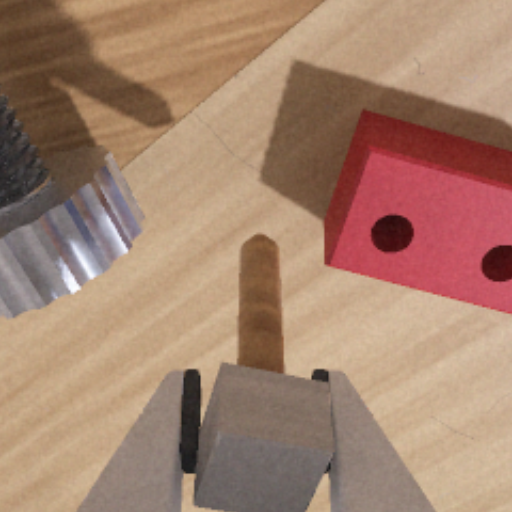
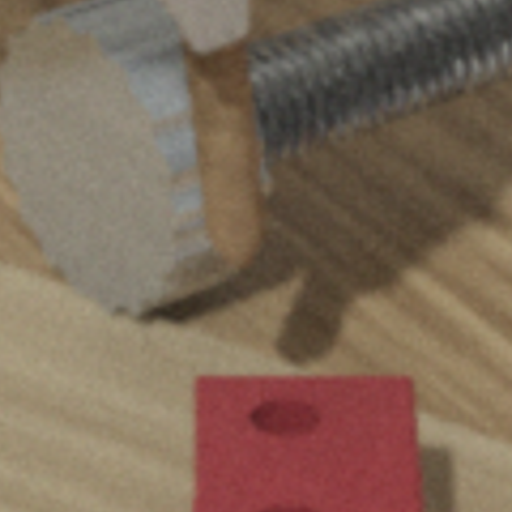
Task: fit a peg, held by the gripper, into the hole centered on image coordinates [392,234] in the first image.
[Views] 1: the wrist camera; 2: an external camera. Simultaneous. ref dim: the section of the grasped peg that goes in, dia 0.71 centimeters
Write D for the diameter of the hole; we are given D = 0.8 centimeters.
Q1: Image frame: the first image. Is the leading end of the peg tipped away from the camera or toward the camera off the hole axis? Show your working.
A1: If it were straight, the peg would be seen about 27° from end-on
It's seen about 34° from end-on
Its tail end leans 34 - 27 = 7° away from the camera, so its leading end points toward the camera
Answer: Toward

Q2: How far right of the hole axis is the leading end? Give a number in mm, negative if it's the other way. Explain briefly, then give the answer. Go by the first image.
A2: Leading end at (259, 239), hole at (392, 234)
Gap along the axis ≈ 6.4 mm
Pushed straight in, it lands at (261, 223)
Its miss has a component of 130.1 px left
Scale that way ≈ 5.4 px/mm
Offset = 130.1 / 5.4 = 24.1 mm
Answer: -24.1

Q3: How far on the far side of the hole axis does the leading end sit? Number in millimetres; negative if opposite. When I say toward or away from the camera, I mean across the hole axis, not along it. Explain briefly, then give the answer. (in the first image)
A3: The first image: leading end at (259, 239), hole at (392, 234)
The second image: leading end at (240, 261), hole at (285, 417)
Let g be the gap along the axis, d the offset away from the first image's camera, and s the offset to the right in the first image
s ≈ -24.1 mm
In the first image it looks -3.5 mm out along the axis: 0.46 g + 0.88 d + 0.14 s = -3.5
In the second image it looks 17.9 mm out along the axis: 0.85 g - 0.18 d - 0.49 s = 17.9
Solving: g = 6.4 mm, d = -3.5 mm
Answer: -3.5

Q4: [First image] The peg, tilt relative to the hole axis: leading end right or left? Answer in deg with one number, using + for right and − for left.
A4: -3
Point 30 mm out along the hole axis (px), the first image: (407, 321)
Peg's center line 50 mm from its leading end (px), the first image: (261, 446)
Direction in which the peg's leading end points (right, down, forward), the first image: [0.00, -0.65, 0.76]
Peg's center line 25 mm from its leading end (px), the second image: (217, 74)
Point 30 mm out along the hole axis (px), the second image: (286, 177)
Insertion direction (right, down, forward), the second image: [-0.03, 0.79, 0.61]
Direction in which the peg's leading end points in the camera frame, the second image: [0.07, 0.74, 0.67]
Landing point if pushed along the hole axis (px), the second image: (240, 310)
